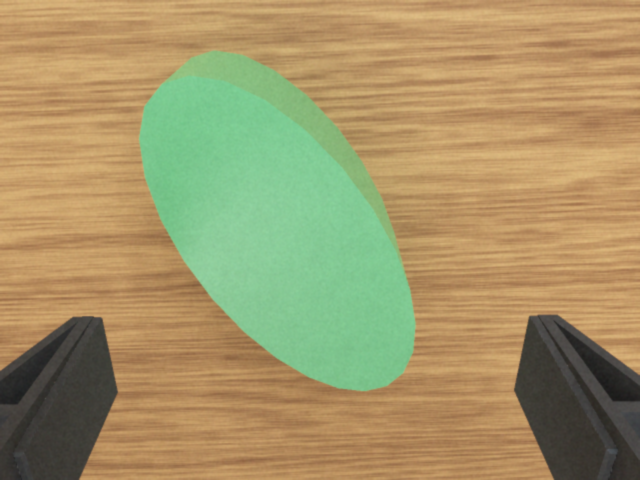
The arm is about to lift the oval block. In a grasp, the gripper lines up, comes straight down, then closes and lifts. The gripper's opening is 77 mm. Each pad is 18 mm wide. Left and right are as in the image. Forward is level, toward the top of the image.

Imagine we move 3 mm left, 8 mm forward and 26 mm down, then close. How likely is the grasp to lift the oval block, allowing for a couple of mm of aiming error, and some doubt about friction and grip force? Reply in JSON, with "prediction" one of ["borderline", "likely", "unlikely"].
{"prediction": "borderline"}

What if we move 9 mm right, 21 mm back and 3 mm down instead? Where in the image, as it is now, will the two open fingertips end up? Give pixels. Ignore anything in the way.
[173, 426] and [541, 425]

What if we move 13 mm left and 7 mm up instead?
[26, 380] and [460, 378]
